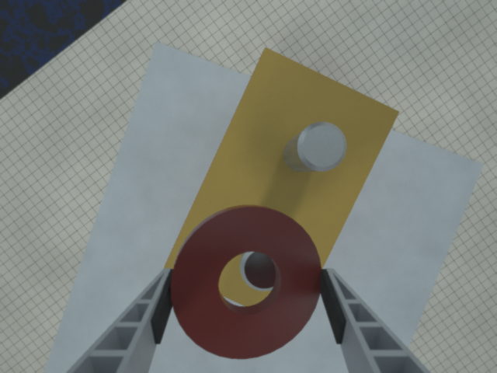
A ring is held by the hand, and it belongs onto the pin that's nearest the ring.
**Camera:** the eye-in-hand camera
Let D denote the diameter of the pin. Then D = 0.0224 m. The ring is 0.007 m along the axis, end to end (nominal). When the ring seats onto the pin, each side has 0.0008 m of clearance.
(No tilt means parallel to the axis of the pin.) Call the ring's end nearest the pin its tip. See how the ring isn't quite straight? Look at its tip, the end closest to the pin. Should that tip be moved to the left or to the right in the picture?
Right
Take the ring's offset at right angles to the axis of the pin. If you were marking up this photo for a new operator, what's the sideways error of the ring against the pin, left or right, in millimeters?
Left, 7.6 mm
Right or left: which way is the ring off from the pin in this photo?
It's off to the left.
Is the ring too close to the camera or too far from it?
Too close
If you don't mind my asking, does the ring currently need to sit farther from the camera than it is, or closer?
farther
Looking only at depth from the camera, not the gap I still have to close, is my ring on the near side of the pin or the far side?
It's on the near side.
